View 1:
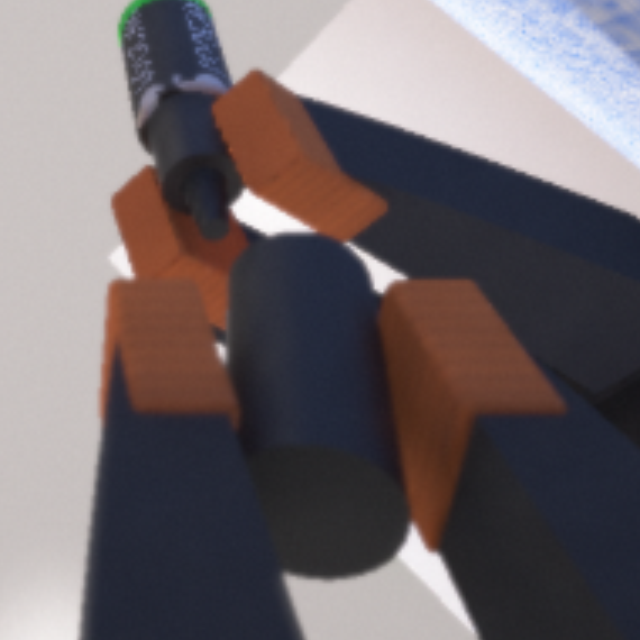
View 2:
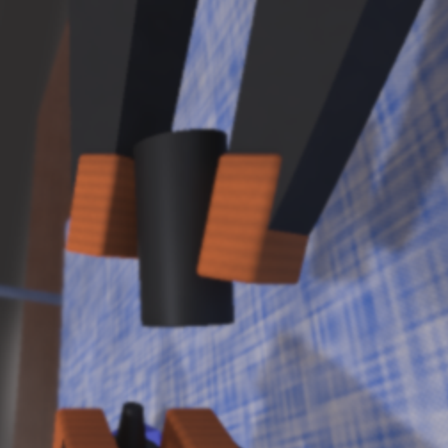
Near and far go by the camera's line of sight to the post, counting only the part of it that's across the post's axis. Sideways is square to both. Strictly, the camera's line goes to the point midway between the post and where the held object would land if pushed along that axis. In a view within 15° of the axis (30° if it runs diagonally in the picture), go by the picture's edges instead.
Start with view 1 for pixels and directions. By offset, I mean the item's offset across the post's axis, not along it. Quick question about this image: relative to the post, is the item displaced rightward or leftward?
It's displaced rightward.
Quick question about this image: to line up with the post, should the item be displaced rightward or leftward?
It should be displaced leftward.
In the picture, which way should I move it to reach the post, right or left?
left
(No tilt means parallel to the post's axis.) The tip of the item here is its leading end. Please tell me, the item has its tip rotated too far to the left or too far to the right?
Too far to the right.
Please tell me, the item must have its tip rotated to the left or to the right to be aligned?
To the left.
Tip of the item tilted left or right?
Right
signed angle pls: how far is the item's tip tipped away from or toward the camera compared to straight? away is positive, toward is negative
+12°
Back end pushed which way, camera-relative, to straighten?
Away from the camera.
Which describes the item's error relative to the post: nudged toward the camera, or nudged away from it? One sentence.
It's nudged toward the camera.
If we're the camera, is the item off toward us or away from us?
toward us
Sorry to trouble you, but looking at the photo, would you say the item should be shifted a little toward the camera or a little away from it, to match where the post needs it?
away
